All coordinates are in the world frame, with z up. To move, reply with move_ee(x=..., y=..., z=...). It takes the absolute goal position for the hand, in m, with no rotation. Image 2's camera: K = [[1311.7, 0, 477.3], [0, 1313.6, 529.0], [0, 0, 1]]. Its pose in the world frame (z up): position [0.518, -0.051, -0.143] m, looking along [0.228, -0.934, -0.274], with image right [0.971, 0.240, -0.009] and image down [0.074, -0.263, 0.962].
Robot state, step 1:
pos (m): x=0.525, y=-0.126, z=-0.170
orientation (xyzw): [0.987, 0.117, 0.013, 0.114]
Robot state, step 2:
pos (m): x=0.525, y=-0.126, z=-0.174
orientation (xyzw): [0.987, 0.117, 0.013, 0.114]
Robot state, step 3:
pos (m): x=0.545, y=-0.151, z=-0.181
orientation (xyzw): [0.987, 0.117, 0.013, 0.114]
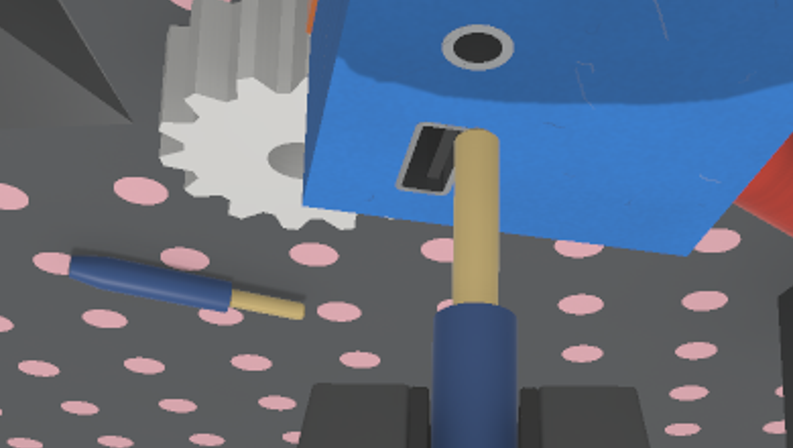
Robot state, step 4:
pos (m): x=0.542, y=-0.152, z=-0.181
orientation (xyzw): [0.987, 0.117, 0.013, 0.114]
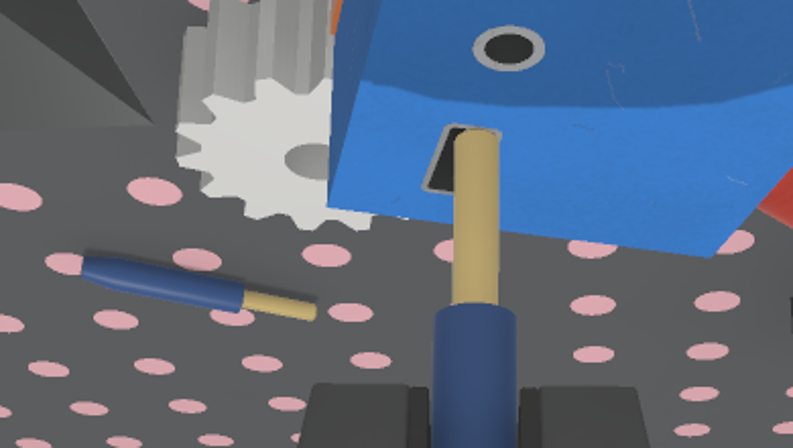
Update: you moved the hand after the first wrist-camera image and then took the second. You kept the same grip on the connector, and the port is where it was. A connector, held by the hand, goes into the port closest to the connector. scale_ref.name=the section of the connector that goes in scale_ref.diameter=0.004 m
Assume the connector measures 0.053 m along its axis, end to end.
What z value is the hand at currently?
-0.181
